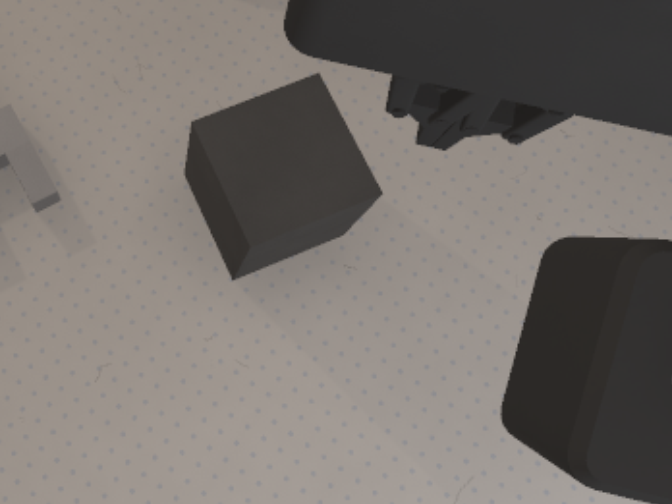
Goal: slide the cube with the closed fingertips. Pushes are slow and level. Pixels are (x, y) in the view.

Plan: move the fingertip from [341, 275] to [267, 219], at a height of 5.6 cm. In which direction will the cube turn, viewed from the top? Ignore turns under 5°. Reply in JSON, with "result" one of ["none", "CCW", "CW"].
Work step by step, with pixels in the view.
In the view, it goes mostly left.
The center of mass is at [273, 183]. Projected to the push's height, it's at [282, 164].
The push's line passes below the center of mass.
Pushing left, below the center of mass, turns it clockwise.
Answer: {"result": "CW"}
